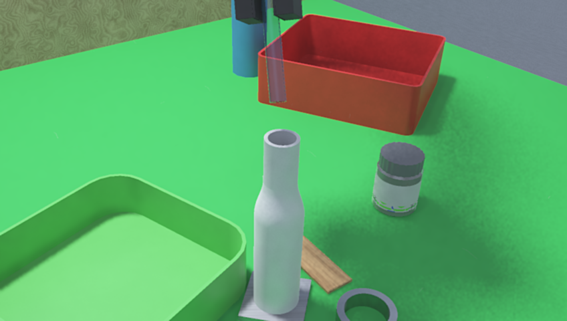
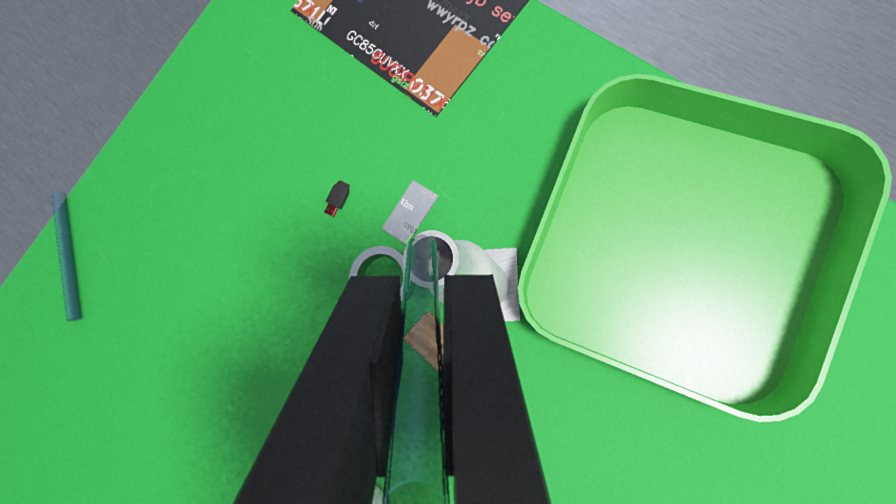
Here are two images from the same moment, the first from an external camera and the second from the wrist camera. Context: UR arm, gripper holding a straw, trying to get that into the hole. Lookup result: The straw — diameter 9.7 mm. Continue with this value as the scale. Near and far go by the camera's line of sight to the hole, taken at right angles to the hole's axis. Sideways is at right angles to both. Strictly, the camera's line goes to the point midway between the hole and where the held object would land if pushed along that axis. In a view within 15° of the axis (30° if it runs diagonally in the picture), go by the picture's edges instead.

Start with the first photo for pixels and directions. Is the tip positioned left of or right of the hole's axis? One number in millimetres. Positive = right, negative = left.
-3.0

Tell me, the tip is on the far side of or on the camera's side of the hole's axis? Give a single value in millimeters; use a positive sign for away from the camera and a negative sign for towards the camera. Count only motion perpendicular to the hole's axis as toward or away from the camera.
+0.2

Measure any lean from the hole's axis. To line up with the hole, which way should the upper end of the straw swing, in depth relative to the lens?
Toward the lens

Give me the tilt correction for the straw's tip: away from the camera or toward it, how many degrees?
Away from the camera, 32.3°
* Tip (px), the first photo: (278, 101)
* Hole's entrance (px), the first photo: (282, 138)
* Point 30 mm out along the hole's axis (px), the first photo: (283, 91)
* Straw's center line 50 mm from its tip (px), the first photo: (270, 13)
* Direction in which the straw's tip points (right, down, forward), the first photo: [0.08, 1.00, 0.01]
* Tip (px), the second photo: (422, 248)
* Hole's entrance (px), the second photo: (430, 258)
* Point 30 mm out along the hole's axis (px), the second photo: (407, 247)
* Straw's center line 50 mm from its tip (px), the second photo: (420, 325)
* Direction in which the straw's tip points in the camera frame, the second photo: [-0.04, -0.37, 0.93]
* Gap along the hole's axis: 23.5 mm
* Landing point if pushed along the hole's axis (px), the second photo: (438, 257)
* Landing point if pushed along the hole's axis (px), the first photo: (277, 137)

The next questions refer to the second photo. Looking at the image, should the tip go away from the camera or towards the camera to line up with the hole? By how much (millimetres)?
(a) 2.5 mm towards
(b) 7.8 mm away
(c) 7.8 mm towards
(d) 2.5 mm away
d
